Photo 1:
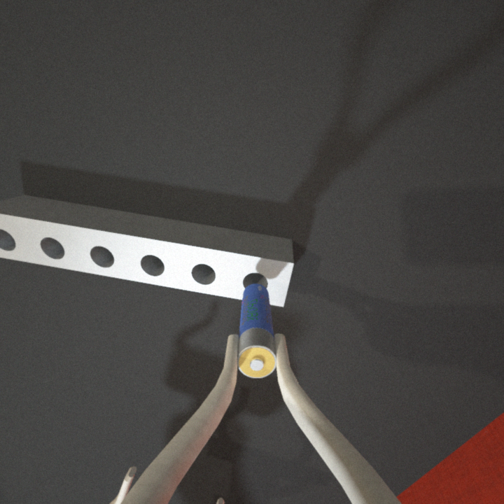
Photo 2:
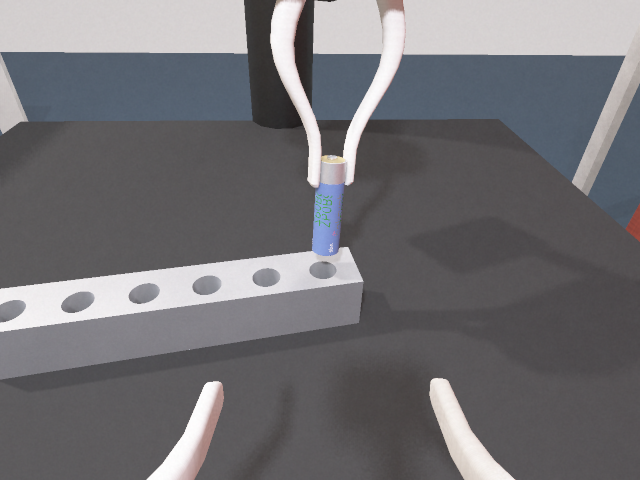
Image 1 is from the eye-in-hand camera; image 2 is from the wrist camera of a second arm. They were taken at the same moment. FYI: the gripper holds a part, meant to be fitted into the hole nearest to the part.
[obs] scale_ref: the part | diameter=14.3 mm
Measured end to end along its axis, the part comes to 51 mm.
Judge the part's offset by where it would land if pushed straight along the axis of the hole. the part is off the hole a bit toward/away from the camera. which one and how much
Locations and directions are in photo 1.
toward, 1.2 mm
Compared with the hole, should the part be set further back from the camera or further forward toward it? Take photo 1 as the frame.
Further back
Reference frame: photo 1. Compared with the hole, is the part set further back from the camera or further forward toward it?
Further forward
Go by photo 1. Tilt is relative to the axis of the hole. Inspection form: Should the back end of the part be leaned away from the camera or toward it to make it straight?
The back end should be leaned 10° away from the camera.
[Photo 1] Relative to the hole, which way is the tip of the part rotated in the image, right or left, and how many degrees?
Left, 5 degrees
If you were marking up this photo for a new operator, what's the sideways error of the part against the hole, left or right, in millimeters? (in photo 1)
Right, 1.4 mm
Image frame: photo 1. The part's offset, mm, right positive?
1.4 mm
